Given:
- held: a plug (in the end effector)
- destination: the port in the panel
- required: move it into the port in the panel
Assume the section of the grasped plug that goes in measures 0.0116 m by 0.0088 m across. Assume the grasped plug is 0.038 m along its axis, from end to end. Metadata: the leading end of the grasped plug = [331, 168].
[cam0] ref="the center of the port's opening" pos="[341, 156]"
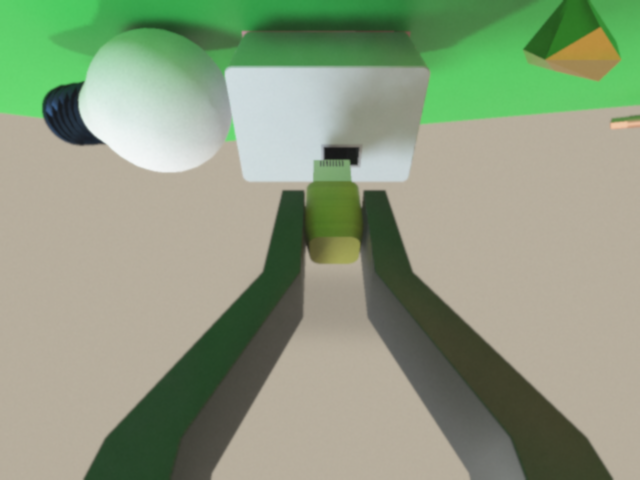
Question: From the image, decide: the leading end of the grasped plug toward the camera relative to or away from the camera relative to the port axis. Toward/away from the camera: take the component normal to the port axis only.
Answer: Toward
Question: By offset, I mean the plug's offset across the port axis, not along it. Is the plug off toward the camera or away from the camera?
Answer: toward the camera
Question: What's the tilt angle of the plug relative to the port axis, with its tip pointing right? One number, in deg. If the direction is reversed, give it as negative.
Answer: 0
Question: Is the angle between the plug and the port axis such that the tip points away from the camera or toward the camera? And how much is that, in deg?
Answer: 0°
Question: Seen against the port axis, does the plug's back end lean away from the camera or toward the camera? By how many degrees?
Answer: 0°
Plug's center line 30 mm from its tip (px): [333, 230]
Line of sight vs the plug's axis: 33°
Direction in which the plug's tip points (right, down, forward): [0.00, -0.70, 0.71]
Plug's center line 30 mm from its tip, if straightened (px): [333, 230]
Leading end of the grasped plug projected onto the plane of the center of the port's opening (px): [330, 153]
